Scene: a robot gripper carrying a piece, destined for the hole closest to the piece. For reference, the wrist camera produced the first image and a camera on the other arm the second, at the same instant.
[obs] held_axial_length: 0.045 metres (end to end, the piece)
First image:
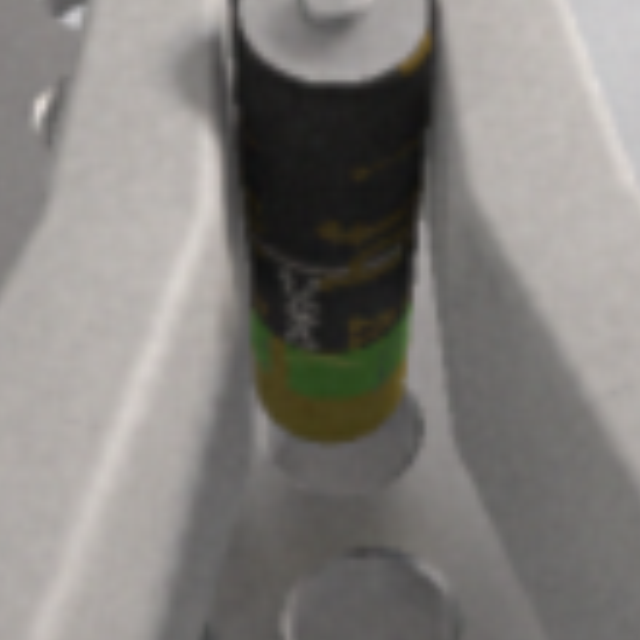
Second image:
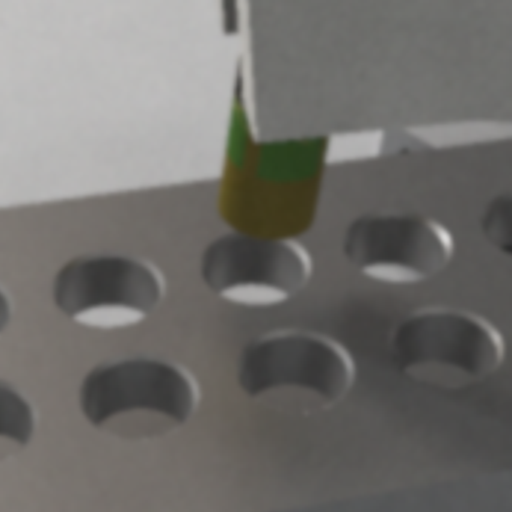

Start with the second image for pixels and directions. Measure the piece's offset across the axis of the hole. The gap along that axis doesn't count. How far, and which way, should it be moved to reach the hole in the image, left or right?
0.8 mm left
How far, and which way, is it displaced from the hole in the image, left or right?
0.8 mm right
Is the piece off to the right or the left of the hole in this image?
The right
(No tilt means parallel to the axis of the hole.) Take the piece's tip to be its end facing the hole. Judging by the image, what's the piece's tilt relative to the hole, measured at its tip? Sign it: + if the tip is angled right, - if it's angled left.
-5°
